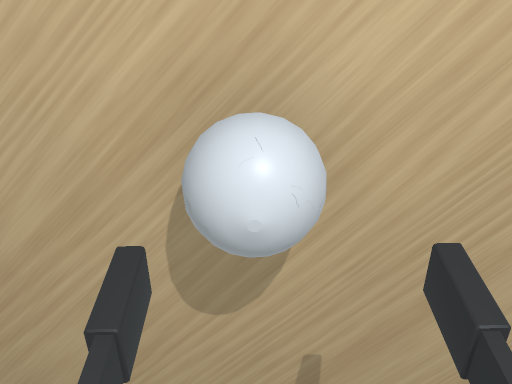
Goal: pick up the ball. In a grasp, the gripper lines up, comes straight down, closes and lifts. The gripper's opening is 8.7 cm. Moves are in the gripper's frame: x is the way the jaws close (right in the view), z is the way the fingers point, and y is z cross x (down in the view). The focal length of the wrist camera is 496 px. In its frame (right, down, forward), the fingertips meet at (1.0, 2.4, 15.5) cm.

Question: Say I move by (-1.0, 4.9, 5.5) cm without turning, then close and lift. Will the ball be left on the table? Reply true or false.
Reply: true

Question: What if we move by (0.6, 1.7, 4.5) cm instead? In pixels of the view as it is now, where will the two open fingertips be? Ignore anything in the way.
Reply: (188, 231) and (401, 229)

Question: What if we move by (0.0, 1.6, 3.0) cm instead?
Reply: (166, 252) and (395, 249)

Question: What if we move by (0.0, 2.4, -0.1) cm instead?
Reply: (156, 328) and (416, 326)
